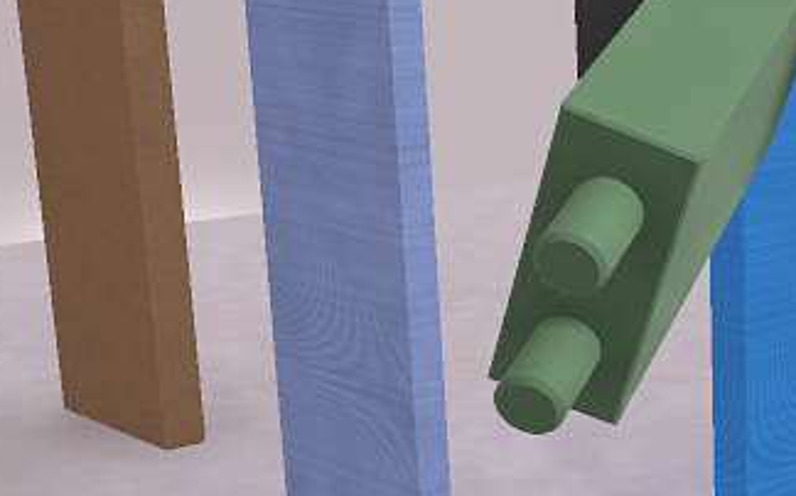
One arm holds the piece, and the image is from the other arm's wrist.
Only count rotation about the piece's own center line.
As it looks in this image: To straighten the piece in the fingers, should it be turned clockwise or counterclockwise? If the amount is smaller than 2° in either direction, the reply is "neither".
Counterclockwise
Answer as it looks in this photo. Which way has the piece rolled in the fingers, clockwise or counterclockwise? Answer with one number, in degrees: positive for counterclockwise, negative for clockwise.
-19
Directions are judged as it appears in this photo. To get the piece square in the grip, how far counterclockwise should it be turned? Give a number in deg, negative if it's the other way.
19
